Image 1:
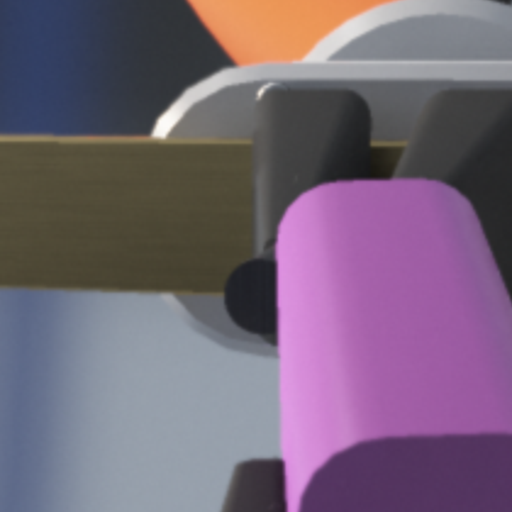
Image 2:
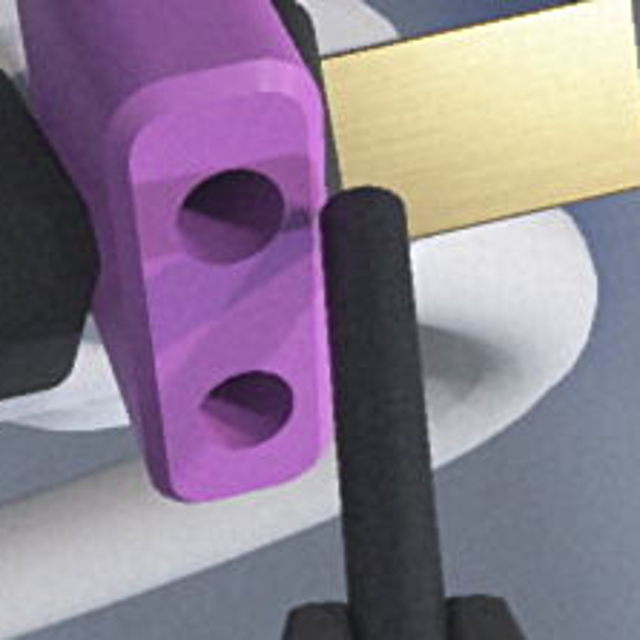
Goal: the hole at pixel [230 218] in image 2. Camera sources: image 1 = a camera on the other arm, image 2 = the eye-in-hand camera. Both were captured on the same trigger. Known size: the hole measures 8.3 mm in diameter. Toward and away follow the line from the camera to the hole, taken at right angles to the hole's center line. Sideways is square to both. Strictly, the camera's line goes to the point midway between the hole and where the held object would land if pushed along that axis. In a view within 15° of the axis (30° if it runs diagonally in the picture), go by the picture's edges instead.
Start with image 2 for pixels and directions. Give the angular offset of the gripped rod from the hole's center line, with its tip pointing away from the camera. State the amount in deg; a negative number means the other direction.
-9
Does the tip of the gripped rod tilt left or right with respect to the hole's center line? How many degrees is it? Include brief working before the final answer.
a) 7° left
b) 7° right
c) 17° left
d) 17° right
Tip at (362, 215)
30 mm back along its center line: (394, 581)
If it were straight, that would be at (512, 495)
The difference has a component of 143.9 px left
At about 15.92 px/mm, that's 143.9 / 15.92 = 9.0 mm
Its rear end leans asin(9.0 / 30) = 17° that way, so its tip points right
Answer: d
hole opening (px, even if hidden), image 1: (371, 308)
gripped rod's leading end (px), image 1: (260, 297)
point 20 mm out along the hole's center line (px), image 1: (354, 222)
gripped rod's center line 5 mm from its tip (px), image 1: (273, 288)
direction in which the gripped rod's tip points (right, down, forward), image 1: [-0.22, 0.30, -0.93]
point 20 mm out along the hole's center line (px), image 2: (310, 393)
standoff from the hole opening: 3.1 mm
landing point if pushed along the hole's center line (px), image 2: (349, 191)
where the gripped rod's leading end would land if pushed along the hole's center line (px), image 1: (261, 311)
